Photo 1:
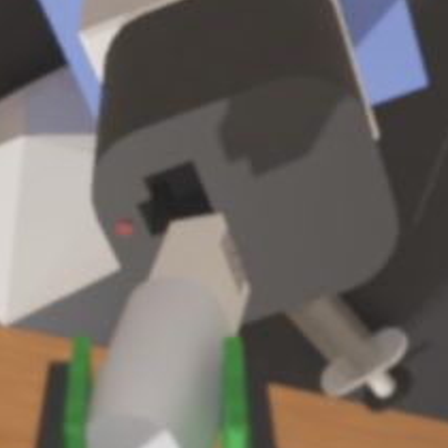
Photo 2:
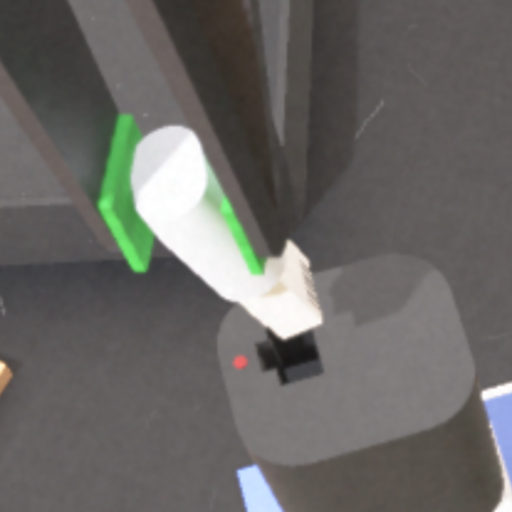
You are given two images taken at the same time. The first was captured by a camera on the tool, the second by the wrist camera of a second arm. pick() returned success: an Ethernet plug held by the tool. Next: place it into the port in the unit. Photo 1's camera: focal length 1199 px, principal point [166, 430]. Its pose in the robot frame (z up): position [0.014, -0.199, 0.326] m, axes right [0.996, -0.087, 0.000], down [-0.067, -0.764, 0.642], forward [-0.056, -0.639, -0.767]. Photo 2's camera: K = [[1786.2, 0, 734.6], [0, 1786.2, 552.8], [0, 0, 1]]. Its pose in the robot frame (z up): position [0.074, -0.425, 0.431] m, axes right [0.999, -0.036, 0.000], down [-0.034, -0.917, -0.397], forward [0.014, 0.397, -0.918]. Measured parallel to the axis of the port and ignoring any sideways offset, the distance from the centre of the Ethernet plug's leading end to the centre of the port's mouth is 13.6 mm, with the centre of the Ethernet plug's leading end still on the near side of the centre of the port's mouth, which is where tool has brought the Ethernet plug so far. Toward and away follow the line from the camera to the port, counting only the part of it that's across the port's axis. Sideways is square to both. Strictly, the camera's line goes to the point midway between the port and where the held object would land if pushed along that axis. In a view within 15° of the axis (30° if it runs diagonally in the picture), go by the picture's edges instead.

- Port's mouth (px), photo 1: [183, 207]
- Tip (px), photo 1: [211, 255]
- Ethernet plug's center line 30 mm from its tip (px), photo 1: [154, 417]
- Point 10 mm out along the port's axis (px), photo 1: [184, 246]
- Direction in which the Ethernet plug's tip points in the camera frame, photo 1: [0.23, -0.69, 0.69]
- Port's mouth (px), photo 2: [293, 348]
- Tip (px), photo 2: [296, 299]
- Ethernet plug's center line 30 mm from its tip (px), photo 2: [195, 200]
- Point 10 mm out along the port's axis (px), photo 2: [279, 315]
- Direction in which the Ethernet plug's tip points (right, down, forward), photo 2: [0.24, 0.32, 0.92]
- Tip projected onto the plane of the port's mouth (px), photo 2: [315, 344]
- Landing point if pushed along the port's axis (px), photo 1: [208, 201]
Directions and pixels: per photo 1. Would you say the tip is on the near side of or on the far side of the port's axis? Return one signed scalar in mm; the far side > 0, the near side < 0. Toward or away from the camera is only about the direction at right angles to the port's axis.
-1
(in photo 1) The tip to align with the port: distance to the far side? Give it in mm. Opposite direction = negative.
1
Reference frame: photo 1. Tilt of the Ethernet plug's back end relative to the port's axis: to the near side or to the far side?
Far side
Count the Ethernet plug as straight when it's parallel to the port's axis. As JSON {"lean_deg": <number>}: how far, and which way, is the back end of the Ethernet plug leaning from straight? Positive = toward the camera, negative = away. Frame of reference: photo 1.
{"lean_deg": -4}
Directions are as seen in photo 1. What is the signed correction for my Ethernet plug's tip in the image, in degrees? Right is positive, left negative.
-14°
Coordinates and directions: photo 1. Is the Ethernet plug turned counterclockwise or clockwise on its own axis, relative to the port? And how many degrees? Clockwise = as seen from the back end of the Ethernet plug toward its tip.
Clockwise, 2°
